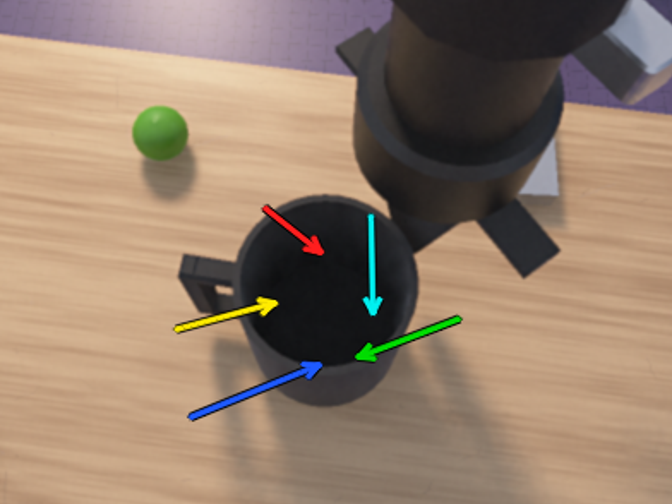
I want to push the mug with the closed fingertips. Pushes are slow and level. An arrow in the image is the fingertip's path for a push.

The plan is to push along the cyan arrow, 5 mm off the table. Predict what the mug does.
It slides, and turns clockwise by about 40° (seen from above).
